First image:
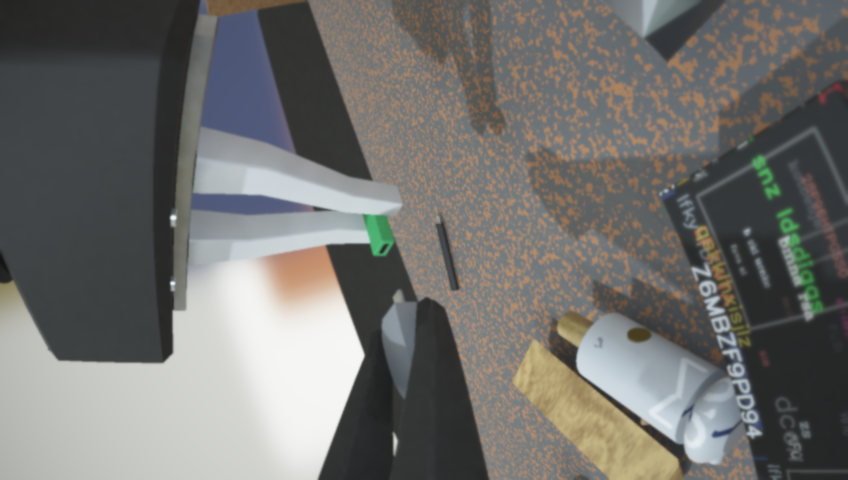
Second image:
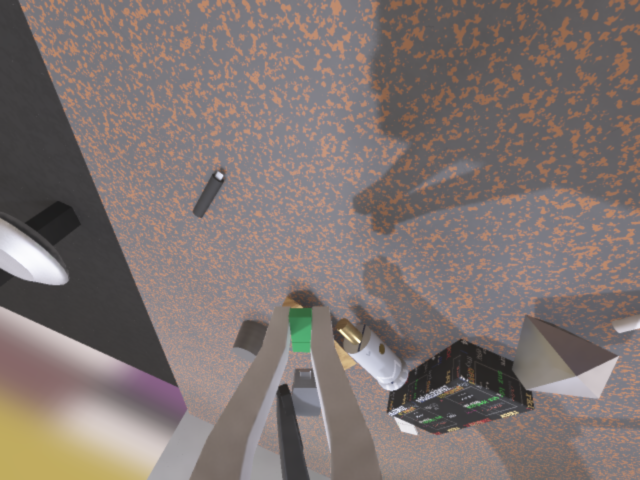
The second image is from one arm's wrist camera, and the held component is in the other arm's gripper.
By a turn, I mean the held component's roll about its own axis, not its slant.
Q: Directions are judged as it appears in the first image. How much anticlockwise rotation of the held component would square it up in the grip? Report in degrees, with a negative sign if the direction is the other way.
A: -23

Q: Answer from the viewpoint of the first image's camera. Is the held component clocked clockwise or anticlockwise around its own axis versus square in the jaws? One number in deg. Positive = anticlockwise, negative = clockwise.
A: 23

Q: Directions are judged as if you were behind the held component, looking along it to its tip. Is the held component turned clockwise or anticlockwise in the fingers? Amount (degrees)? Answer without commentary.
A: 23 deg anticlockwise

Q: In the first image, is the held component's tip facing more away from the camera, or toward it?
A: Away

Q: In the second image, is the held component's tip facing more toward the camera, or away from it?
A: Toward
